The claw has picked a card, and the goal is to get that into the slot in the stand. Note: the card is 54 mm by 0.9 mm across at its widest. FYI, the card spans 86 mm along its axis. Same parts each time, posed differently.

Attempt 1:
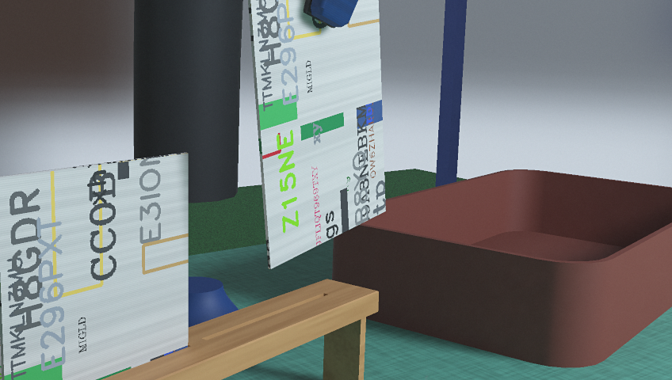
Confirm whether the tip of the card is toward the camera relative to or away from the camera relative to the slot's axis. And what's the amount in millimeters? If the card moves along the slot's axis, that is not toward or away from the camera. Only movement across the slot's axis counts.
toward, 8.8 mm
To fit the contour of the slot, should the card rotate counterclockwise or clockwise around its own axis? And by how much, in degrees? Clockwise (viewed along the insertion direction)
0°
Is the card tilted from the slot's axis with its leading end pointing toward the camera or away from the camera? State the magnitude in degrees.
away, 6°
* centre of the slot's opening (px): [270, 314]
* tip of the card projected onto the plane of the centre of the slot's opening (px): [329, 325]

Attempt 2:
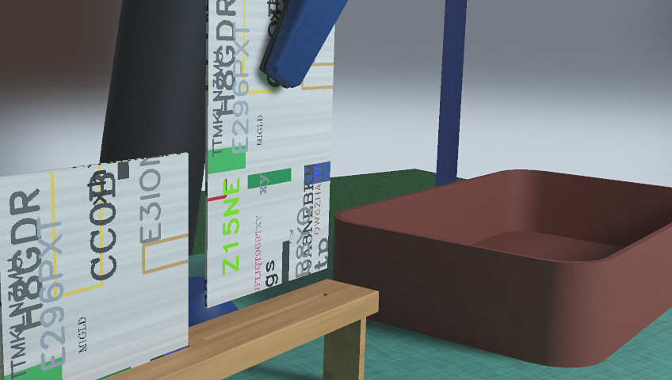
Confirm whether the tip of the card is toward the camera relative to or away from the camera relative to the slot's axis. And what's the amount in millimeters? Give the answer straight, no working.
toward, 0.1 mm
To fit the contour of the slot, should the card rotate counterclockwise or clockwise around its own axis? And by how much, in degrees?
0°
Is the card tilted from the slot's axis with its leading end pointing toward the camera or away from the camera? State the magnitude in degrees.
0°
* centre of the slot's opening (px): [270, 314]
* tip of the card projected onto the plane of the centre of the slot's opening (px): [270, 314]

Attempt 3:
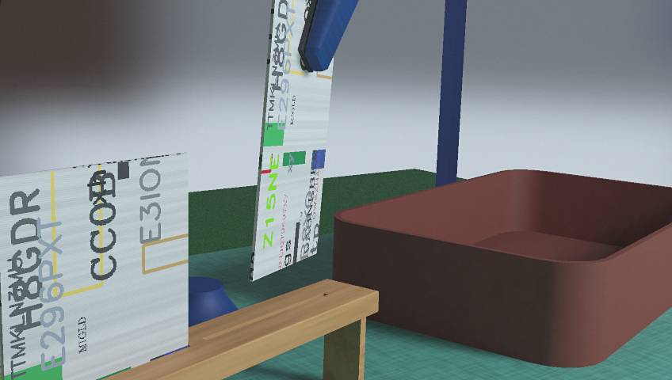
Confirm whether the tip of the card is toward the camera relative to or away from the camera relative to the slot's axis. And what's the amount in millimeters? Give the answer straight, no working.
away, 5.6 mm
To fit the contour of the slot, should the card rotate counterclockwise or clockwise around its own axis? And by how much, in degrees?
clockwise, 18°
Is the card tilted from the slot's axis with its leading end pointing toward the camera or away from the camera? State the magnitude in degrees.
toward, 4°
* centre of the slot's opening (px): [270, 314]
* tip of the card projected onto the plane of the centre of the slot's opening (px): [285, 308]

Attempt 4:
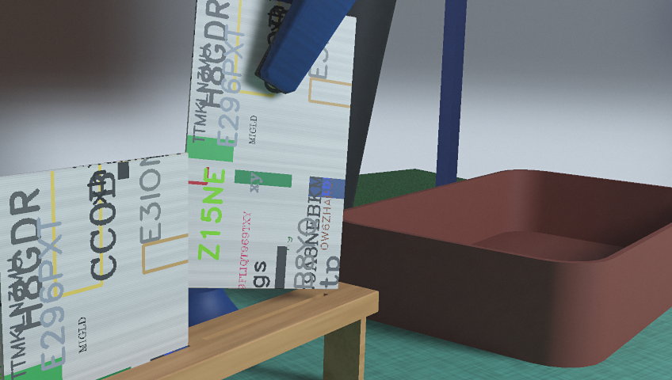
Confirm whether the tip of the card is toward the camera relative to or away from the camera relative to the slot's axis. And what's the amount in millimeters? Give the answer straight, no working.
away, 3.2 mm
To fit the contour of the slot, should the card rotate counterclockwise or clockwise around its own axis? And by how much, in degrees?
counterclockwise, 22°
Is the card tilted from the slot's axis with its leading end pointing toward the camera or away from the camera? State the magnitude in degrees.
toward, 12°
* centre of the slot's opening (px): [270, 314]
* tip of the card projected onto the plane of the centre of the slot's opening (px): [260, 311]

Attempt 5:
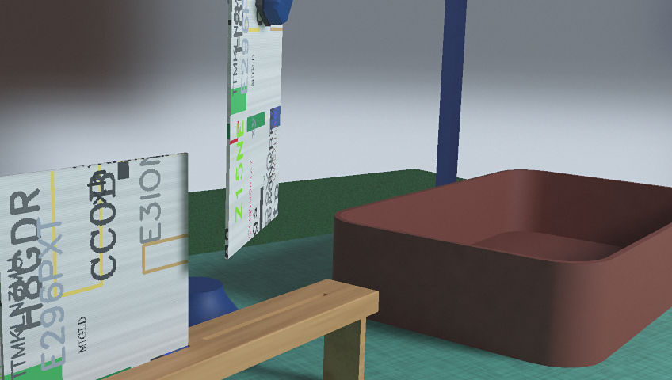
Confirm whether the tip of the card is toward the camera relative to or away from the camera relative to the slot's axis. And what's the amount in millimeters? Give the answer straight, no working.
toward, 5.6 mm
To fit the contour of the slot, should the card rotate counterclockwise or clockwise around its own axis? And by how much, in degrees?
clockwise, 27°
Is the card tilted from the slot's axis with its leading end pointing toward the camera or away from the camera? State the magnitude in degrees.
0°
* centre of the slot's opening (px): [270, 314]
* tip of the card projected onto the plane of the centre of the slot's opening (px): [252, 320]

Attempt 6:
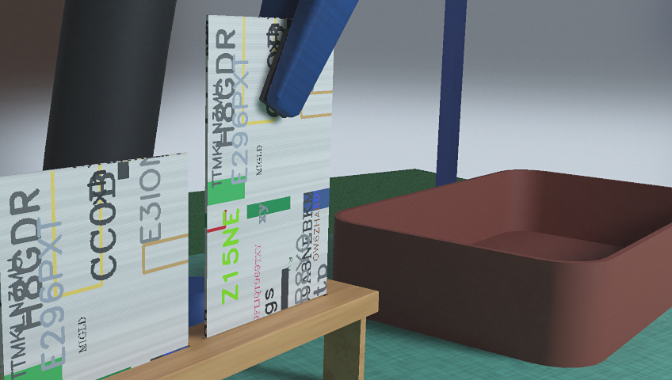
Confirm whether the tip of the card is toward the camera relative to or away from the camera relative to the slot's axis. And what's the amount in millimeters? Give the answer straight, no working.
0.0 mm
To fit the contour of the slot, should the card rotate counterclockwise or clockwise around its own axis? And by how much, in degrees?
0°
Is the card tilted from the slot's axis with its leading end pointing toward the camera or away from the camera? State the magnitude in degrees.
0°
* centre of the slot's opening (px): [270, 314]
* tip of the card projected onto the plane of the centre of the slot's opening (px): [270, 314]

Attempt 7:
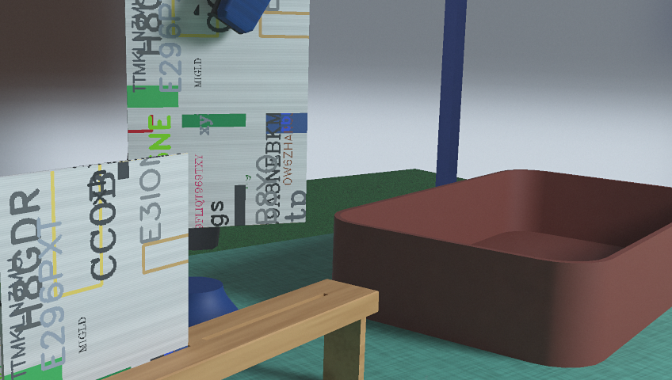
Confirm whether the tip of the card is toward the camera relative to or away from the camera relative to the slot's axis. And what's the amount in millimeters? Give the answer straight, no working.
away, 14.8 mm
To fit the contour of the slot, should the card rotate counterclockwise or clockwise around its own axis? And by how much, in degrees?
counterclockwise, 35°
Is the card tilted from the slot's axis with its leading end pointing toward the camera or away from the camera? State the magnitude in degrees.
away, 1°
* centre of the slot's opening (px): [270, 314]
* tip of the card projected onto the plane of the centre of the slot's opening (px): [219, 299]

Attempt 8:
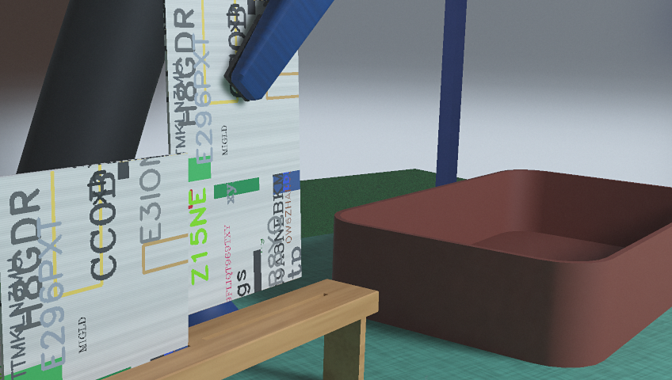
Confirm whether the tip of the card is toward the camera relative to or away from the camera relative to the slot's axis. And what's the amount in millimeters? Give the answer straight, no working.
away, 1.2 mm
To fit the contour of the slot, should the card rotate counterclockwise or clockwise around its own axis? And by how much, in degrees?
0°
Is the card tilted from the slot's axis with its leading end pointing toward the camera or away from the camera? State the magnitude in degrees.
toward, 2°
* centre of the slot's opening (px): [270, 314]
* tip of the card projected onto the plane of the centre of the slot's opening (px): [243, 313]
